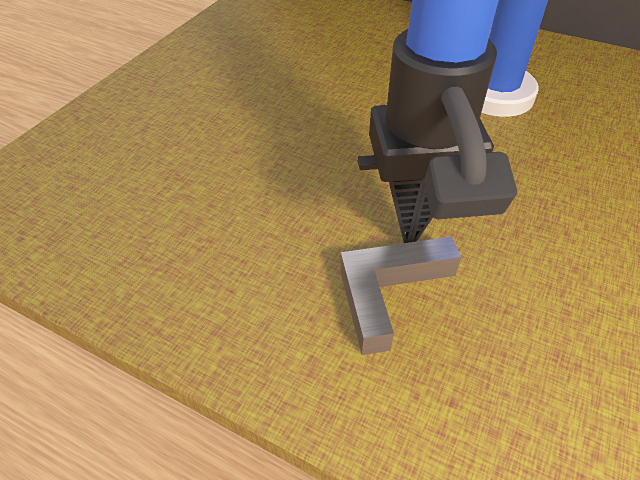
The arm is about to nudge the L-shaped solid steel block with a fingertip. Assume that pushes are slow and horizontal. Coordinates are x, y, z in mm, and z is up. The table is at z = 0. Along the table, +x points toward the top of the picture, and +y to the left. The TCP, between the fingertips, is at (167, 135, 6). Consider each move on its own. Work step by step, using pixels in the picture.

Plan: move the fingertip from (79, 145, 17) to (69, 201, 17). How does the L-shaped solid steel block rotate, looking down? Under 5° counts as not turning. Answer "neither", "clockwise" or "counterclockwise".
Center of mass: (387, 281)
Path: (410, 318) to (339, 330)
Looking along the push, its line passes 41 mm left of the center of mass.
Pushing on the left turns it clockwise.
Answer: clockwise

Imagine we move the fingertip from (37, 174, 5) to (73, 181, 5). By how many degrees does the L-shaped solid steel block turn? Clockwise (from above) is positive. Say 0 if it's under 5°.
Center of mass: (387, 281)
Path: (375, 375) to (364, 333)
Looking along the push, its line passes 29 mm left of the center of mass.
Pushing on the left turns it clockwise.
Answer: 7

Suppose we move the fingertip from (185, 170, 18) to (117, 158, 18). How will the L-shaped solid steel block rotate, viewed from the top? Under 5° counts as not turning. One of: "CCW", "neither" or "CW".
Center of mass: (387, 281)
Path: (370, 219) to (390, 278)
Looking along the push, its line passes 1 mm left of the center of mass.
That leaves almost no lever to turn it.
Answer: neither

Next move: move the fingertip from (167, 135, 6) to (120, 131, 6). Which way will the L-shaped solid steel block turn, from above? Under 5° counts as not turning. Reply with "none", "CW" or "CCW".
Center of mass: (387, 281)
Path: (408, 242) to (420, 284)
Looking along the push, its line passes 29 mm left of the center of mass.
Pushing on the left turns it clockwise.
Answer: CW

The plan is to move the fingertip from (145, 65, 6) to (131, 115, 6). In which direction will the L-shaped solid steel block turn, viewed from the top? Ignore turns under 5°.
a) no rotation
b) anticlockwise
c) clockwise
Center of mass: (387, 281)
Path: (491, 260) to (436, 274)
The line of the push goes through the center of mass.
That leaves almost no lever to turn it.
Answer: a

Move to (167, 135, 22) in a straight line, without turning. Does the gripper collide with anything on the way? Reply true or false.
Path of the gripper's tip: (408, 242) to (410, 231)
Height above the table: 6 mm to 22 mm
Nothing is in the way.
Answer: false

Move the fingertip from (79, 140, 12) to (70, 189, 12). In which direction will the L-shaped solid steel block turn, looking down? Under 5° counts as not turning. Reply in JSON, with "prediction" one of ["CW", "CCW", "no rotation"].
Center of mass: (387, 281)
Path: (416, 322) to (354, 332)
Looking along the push, its line passes 42 mm left of the center of mass.
Pushing on the left turns it clockwise.
Answer: {"prediction": "CW"}

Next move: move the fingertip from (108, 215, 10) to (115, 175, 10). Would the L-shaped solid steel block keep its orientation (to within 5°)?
Center of mass: (387, 281)
Path: (321, 293) to (369, 286)
Looking along the push, its line passes 1 mm right of the center of mass.
That leaves almost no lever to turn it.
Answer: Yes
